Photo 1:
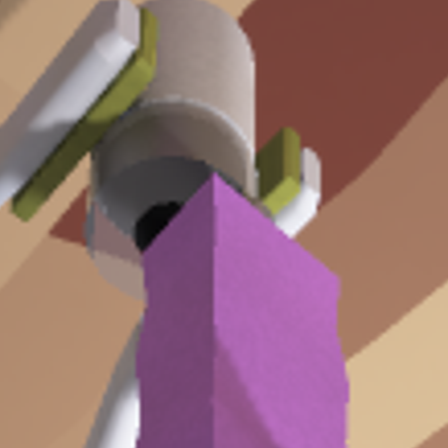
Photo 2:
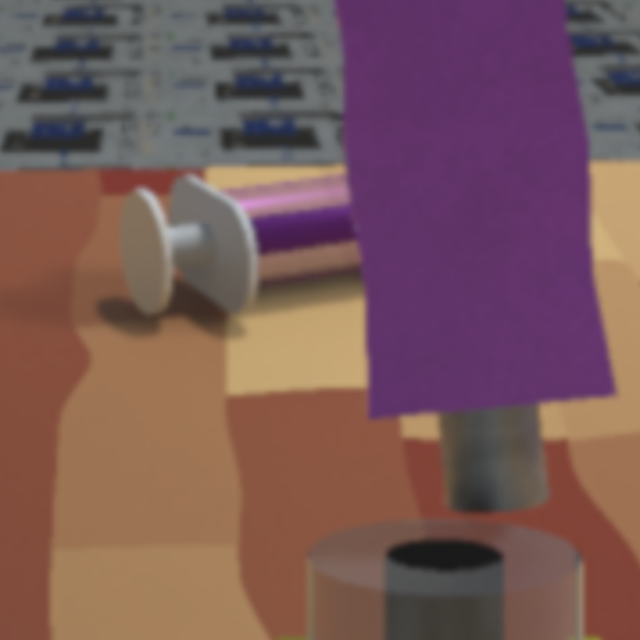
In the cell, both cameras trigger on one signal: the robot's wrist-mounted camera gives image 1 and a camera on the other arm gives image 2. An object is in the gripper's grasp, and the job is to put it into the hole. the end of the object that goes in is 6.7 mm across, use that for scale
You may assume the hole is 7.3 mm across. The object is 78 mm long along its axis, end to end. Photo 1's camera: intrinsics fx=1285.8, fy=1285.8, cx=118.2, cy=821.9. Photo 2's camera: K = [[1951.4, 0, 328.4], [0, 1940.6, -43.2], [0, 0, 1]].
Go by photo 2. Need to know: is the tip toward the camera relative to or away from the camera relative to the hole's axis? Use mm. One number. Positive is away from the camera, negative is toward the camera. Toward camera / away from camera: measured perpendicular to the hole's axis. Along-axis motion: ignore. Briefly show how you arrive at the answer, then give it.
Photo 2: tip at (497, 504), hole at (444, 554)
Photo 1: tip at (240, 227), hole at (170, 235)
Let g be the gap along the axis, d the offset away from photo 2's camera, and s the offset to the right in photo 2
s ≈ 3.4 mm
In photo 2 it looks 3.2 mm out along the axis: 0.96 g + 0.27 d = 3.2
In photo 1 it looks -0.8 mm out along the axis: 0.62 g - 0.58 d + 0.53 s = -0.8
Solving: g = 1.6 mm, d = 6.2 mm
Answer: +6.2

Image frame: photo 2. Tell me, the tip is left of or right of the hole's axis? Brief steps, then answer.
Tip at (497, 504), hole at (444, 554)
Gap along the axis ≈ 1.6 mm
Pushed straight in, it lands at (497, 528)
Its miss has a component of 53.7 px right
Scale that way ≈ 15.82 px/mm
Offset = 53.7 / 15.82 = 3.4 mm
Answer: right

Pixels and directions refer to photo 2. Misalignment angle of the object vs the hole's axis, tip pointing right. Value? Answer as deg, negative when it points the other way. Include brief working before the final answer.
Tip at (497, 504)
30 mm back along its center line: (451, 48)
If it were straight, that would be at (496, 44)
The difference has a component of 45.5 px left
At about 15.17 px/mm, that's 45.5 / 15.17 = 3.0 mm
Its tail end leans asin(3.0 / 30) = 6° that way, so its tip points right
Answer: +6
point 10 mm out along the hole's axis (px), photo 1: (168, 306)
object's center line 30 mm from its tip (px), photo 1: (243, 426)
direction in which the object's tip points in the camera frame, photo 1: [0.04, -0.82, 0.58]
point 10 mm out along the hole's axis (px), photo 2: (444, 393)
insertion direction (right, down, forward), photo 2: [0.00, 1.00, -0.02]
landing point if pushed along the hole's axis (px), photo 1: (239, 216)
